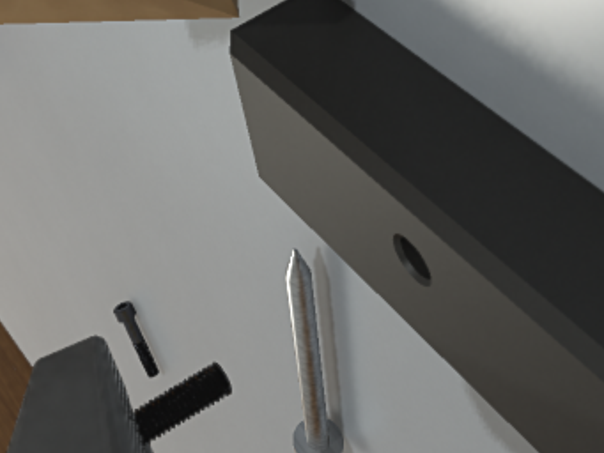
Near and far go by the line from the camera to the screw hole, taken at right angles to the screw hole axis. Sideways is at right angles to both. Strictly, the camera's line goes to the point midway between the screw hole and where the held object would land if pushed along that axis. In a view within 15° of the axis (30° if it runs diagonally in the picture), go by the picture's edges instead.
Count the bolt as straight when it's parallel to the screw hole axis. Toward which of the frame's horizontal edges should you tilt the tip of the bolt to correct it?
Toward the top edge
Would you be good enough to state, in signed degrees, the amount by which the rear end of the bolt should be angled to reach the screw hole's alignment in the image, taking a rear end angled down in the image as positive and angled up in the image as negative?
+2°
